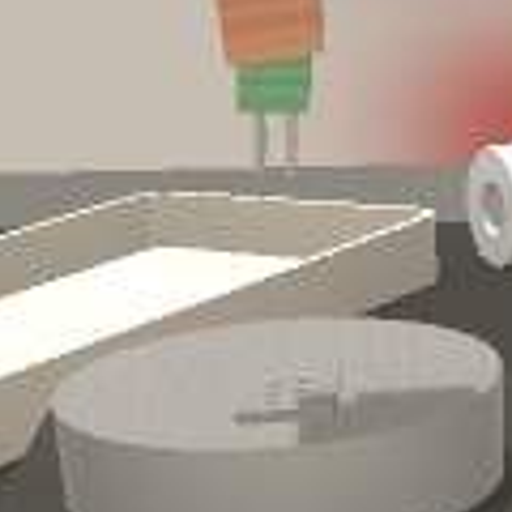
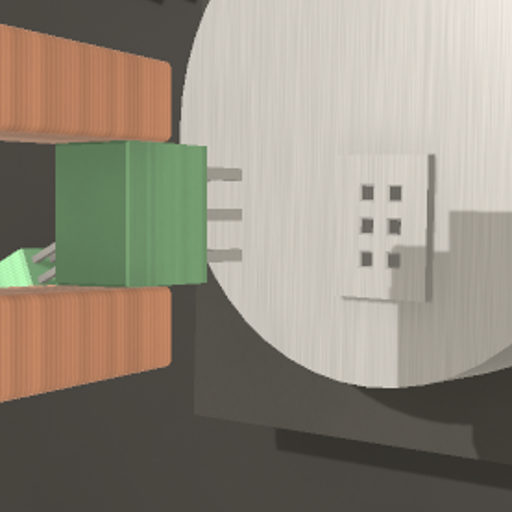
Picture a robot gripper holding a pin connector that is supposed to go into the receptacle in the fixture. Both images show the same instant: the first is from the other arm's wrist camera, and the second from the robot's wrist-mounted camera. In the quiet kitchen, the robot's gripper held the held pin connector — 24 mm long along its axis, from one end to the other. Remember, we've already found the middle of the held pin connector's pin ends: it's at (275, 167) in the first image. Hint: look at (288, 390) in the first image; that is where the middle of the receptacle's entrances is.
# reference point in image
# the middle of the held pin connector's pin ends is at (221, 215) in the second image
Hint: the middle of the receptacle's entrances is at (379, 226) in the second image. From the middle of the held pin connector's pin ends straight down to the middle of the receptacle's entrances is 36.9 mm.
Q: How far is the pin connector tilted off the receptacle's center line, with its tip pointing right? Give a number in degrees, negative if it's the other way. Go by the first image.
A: -4

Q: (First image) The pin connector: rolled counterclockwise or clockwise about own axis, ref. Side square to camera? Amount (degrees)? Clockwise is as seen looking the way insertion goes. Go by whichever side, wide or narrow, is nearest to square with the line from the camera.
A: Unclear from this view: somewhere between 21 deg clockwise and 7 deg counterclockwise. I'd look again from closer, or from another side.

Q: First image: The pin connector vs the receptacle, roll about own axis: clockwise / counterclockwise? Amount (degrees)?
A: 2 deg counterclockwise

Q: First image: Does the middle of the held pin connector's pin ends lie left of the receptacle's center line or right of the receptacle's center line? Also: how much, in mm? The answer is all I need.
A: 1.0 mm right

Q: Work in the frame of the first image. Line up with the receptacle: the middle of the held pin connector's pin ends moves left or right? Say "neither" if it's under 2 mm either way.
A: neither

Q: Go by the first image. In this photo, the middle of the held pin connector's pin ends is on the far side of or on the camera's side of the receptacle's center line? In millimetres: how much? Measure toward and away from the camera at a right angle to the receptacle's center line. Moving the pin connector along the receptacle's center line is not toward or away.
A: 1.5 mm to the far side

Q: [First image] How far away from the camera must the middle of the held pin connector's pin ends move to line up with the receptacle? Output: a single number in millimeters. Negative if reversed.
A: -1.5
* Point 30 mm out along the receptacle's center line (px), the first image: (273, 212)
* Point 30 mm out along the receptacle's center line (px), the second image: (250, 227)
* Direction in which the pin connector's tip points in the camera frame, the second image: [0.53, 0.00, 0.85]
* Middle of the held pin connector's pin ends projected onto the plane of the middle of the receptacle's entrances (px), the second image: (384, 216)
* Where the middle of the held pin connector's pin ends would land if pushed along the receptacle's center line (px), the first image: (293, 387)

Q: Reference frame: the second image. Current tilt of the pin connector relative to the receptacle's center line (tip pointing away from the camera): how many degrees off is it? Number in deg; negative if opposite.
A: 4

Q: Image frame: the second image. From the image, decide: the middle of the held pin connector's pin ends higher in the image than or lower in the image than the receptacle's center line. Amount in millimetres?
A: 1.6 mm higher

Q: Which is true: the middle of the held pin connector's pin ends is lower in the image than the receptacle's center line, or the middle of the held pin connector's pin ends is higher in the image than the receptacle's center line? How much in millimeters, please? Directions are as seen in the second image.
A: 1.6 mm higher
